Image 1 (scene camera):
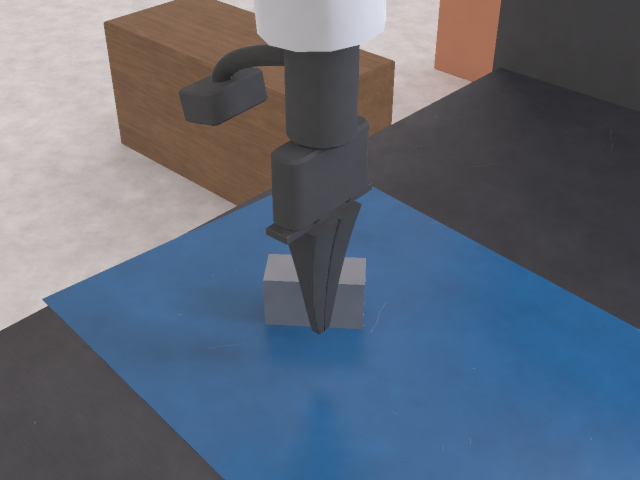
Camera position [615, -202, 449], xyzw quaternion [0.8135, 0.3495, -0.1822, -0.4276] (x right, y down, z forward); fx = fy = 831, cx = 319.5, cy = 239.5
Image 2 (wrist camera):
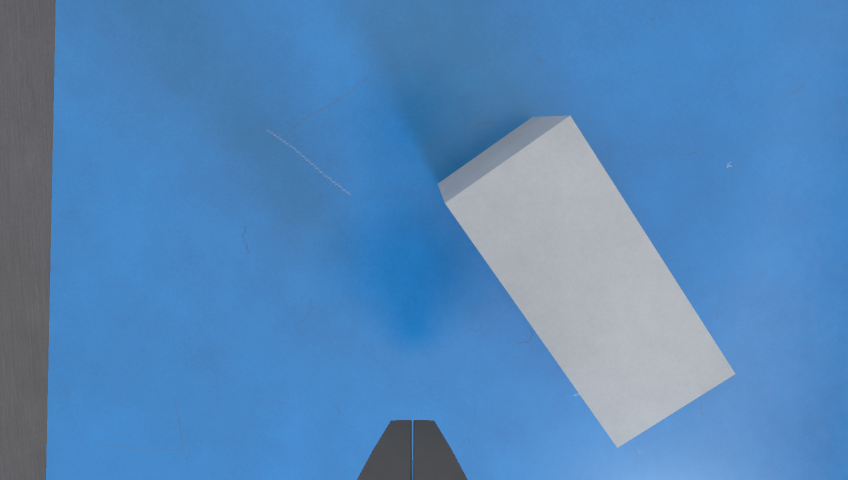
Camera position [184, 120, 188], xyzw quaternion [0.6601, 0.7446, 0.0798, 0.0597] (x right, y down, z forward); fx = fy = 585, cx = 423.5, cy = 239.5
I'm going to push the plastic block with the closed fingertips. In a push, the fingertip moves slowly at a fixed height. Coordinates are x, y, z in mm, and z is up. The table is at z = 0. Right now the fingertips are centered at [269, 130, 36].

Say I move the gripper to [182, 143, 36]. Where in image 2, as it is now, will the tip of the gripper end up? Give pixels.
[505, 127]

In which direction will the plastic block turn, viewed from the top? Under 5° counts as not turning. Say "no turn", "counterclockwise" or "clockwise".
clockwise
